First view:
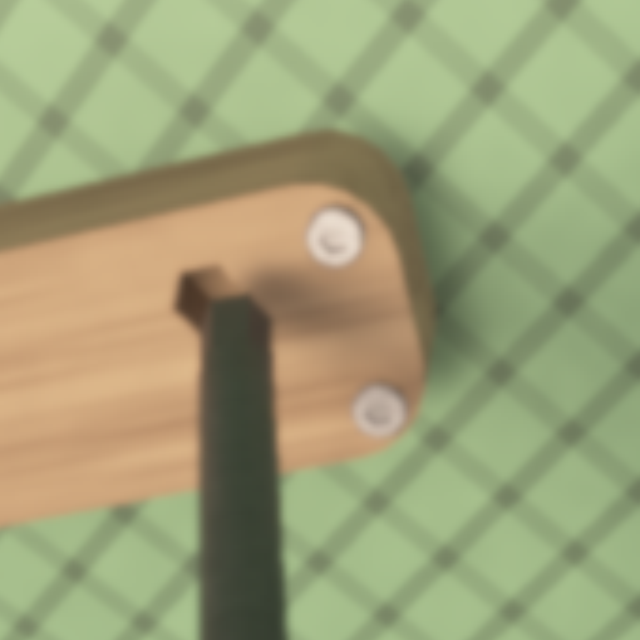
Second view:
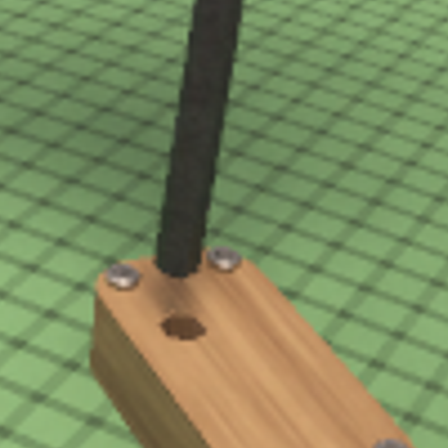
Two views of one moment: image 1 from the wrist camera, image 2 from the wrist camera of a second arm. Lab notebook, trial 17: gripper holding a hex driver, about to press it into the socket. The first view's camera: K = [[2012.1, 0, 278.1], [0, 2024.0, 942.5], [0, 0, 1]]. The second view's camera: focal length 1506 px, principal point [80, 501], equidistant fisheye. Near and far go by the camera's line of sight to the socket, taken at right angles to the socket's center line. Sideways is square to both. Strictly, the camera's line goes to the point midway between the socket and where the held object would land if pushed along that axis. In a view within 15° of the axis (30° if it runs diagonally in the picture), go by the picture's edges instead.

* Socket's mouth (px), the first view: [208, 300]
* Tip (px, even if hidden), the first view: [235, 323]
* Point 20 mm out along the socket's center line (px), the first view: [175, 385]
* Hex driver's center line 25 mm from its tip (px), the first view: [239, 458]
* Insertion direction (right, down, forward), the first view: [0.13, -0.65, 0.75]
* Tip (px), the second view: [175, 270]
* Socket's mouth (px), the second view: [182, 326]
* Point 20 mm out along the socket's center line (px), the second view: [196, 220]
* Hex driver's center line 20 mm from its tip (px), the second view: [194, 153]
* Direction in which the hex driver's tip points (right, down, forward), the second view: [-0.12, 0.84, 0.53]
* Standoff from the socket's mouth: 8.1 mm
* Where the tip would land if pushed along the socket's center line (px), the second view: [170, 312]
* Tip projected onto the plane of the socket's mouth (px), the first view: [246, 290]
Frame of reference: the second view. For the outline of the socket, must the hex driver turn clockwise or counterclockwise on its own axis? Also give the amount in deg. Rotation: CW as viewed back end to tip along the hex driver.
Counterclockwise, 5°
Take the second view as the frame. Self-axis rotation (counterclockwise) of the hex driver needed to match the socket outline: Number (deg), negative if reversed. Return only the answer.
+5
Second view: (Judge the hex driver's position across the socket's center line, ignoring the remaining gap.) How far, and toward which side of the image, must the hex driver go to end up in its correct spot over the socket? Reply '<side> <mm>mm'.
right 2.3mm
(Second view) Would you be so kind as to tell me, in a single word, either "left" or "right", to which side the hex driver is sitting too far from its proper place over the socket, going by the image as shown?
left
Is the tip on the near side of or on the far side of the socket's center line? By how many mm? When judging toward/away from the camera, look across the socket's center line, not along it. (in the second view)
Far side, 3.6 mm
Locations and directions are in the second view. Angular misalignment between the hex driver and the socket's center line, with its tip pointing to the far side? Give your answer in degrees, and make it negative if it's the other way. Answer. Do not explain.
-10
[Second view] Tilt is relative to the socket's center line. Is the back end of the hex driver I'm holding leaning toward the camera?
No.
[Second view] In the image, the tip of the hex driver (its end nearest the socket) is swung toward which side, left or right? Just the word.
left
